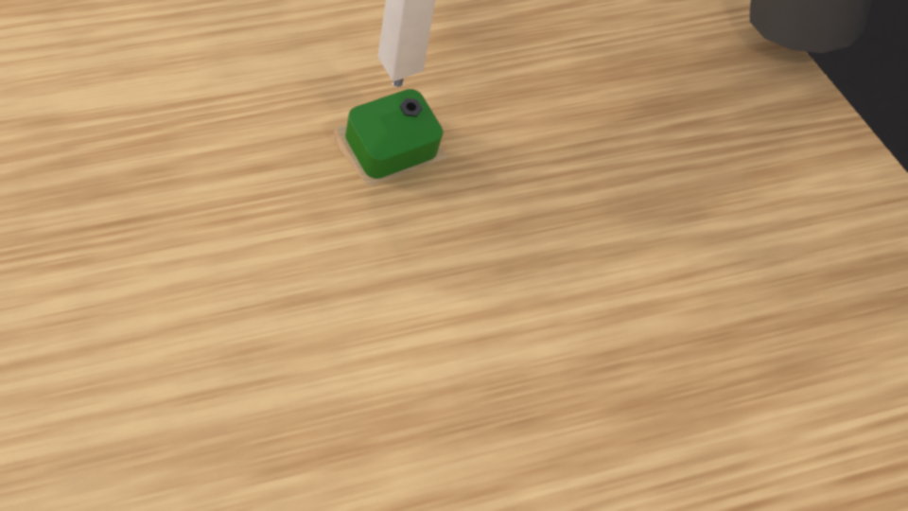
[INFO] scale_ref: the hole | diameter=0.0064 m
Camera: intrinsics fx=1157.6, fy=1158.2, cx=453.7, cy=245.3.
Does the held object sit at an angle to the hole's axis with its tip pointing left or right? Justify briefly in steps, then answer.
Tip at (397,83)
50 mm back along its center line: (406,26)
If it were straight, that would be at (409,27)
The difference has a component of 3.6 px left
At about 1.87 px/mm, that's 3.6 / 1.87 = 1.9 mm
Its tail end leans asin(1.9 / 50) = 2° that way, so its tip points right
=> right
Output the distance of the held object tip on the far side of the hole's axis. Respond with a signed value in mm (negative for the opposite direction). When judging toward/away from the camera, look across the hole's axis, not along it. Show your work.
Tip at (397,83), hole at (411,106)
Gap along the axis ≈ 24.3 mm
Pushed straight in, it lands at (392,107)
Its miss has a component of 5.3 px to the near side
Scale that way ≈ 1.37 px/mm
Offset = 5.3 / 1.37 = 3.9 mm
=> -3.9
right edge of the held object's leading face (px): (402,84)
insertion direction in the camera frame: [-0.17, 0.47, 0.86]
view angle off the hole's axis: 36 degrees
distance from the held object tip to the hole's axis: 11.5 mm
